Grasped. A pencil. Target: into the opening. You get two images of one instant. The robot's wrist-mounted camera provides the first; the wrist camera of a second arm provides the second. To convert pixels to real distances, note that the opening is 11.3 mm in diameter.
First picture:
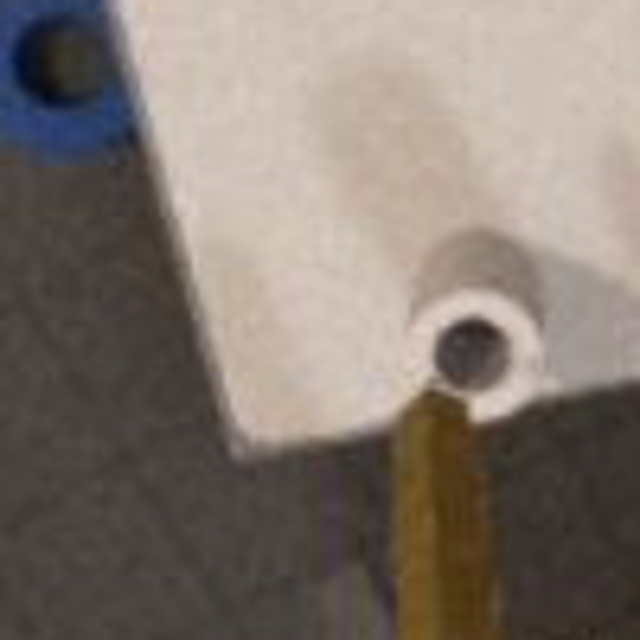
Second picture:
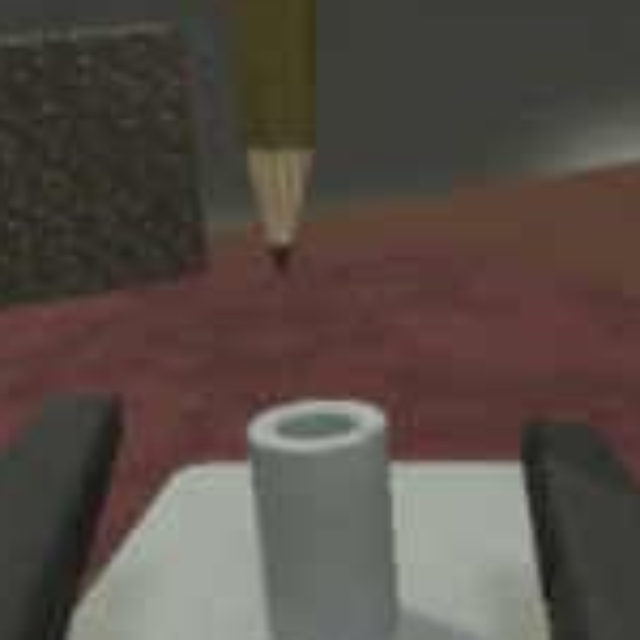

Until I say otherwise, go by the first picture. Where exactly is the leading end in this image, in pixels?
(431, 382)
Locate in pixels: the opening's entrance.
(473, 357)
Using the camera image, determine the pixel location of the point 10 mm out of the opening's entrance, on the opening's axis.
(472, 381)
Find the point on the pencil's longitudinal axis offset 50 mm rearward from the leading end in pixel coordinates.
(443, 533)
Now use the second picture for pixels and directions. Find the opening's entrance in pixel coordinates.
(316, 423)
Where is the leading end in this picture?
(281, 273)
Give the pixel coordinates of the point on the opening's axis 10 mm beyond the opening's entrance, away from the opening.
(310, 354)
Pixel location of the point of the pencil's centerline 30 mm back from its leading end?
(275, 46)
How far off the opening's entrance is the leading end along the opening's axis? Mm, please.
20.4 mm
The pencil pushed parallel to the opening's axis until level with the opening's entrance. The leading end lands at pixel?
(294, 411)
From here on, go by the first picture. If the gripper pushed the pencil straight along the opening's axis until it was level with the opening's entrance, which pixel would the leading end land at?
(437, 332)
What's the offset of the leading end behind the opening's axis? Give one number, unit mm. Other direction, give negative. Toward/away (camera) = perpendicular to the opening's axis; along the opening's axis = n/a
-3.3
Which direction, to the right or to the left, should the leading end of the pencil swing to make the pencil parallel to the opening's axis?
Right
